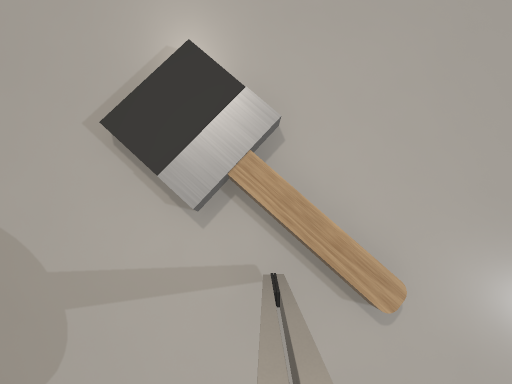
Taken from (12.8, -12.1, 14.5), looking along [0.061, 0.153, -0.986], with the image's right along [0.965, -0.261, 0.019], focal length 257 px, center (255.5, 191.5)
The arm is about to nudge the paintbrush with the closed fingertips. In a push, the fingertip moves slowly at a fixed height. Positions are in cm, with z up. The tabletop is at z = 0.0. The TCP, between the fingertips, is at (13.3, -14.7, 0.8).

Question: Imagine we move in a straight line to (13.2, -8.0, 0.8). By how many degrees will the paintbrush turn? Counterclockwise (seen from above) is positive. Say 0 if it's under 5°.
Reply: 10

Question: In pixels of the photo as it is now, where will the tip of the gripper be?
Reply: (238, 159)
